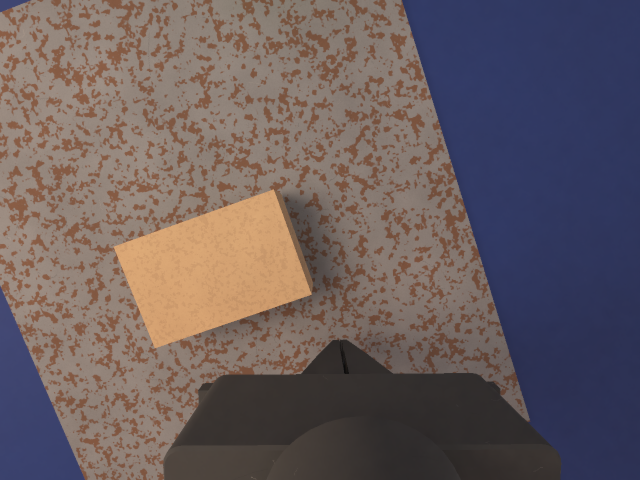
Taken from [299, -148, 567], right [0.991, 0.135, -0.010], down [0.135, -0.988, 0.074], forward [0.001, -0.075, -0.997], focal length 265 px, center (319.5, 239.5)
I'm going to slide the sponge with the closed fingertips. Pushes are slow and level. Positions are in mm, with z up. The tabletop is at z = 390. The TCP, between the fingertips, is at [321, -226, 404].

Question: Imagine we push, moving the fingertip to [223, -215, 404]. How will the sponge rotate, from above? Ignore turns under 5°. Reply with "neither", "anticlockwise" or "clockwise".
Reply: clockwise

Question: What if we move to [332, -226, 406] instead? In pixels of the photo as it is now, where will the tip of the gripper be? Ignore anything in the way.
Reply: [357, 349]
